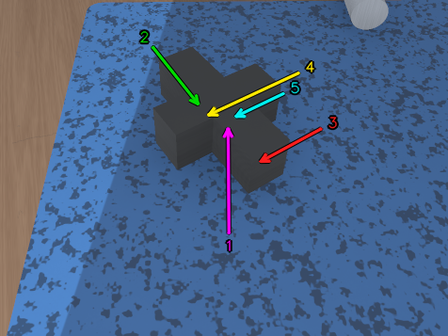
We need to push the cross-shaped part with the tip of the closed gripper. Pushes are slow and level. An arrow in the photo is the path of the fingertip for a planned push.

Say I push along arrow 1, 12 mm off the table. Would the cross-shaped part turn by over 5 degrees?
Yes.
